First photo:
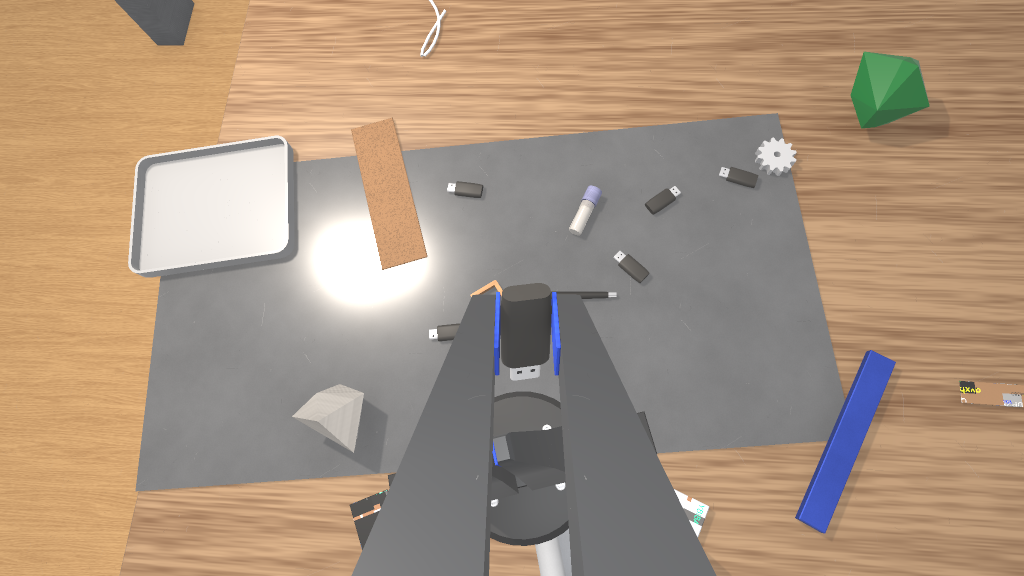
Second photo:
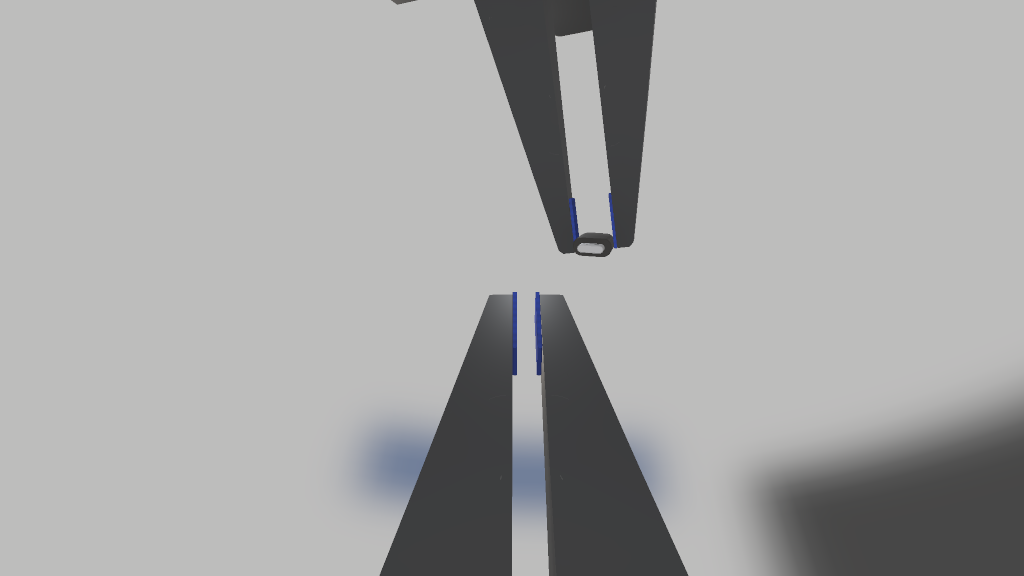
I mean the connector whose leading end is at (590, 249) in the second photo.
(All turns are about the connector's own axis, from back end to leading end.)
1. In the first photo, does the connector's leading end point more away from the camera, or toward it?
Away

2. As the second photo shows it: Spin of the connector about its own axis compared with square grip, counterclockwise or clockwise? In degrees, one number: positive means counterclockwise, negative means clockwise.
-10
